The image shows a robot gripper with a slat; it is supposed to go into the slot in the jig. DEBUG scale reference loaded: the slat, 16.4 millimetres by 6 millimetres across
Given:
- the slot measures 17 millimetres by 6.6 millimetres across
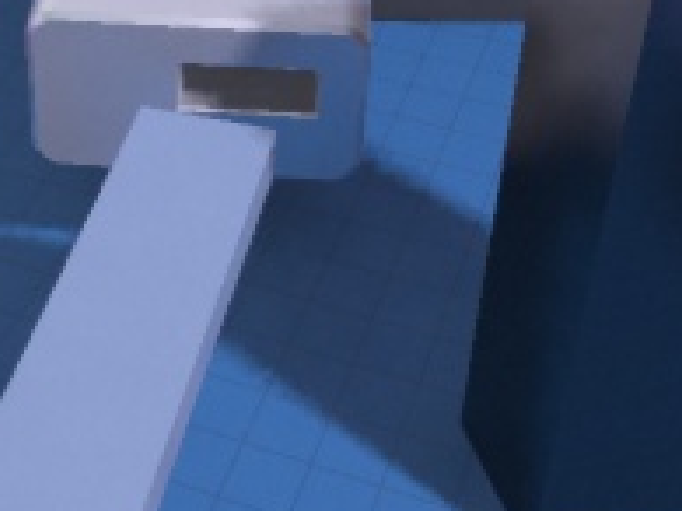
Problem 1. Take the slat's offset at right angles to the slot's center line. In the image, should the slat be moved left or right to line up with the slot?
Right

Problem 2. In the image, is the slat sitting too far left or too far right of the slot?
Left

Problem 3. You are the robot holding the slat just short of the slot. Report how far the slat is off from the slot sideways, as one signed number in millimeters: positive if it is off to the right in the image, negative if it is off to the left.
-4.3 mm

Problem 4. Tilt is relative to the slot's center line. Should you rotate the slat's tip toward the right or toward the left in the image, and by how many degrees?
Toward the left, 10.4°

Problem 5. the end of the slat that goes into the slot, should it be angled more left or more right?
left

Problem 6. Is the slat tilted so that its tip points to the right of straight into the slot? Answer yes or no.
yes
